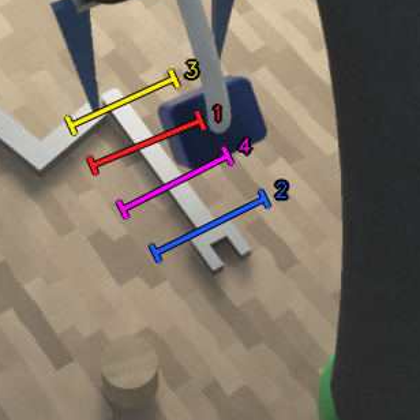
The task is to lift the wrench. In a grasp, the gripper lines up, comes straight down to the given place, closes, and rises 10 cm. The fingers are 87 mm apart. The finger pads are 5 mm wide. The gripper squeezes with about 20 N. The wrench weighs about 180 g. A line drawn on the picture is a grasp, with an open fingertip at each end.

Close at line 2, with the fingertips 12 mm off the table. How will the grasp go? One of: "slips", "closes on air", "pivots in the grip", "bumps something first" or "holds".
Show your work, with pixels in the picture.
Open fingertips: (155, 253) and (264, 198)
Way in: clear.
Between the pads: nothing. They close 3 mm short of it.
Answer: closes on air
